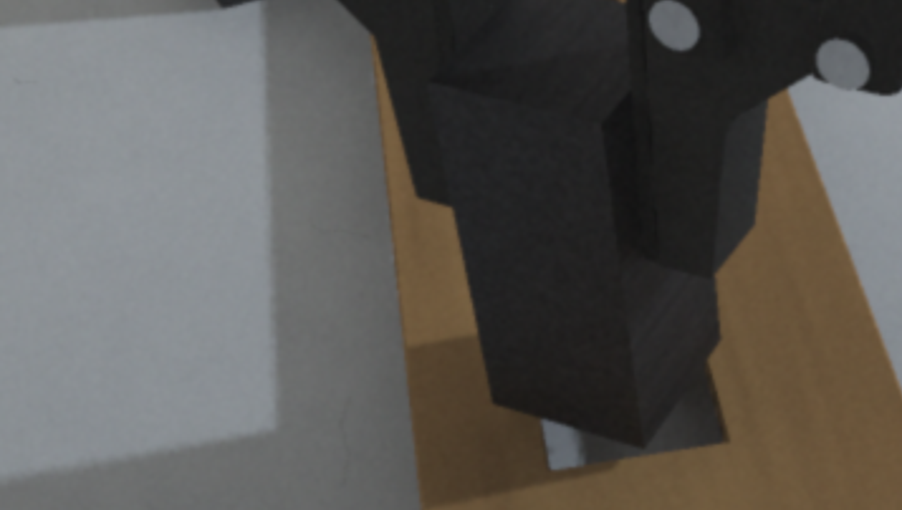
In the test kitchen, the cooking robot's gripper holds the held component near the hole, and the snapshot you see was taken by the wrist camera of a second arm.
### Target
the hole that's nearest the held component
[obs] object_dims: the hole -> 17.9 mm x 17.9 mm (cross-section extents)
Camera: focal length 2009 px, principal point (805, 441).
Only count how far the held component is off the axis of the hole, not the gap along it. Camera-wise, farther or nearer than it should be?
Farther
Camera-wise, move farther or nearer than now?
Nearer
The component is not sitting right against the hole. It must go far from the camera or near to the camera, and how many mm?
Near to the camera, by 1.7 mm.
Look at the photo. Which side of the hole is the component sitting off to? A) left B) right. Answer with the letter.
A
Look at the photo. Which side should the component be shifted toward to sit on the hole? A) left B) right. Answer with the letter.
B
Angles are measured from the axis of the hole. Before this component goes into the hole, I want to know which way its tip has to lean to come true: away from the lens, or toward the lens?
Toward the lens
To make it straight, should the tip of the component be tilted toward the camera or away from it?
The tip should be tilted 2° toward the camera.
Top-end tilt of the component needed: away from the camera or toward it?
The top end needs tilting 2° away from the camera.
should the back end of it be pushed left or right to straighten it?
right
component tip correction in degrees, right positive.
-2
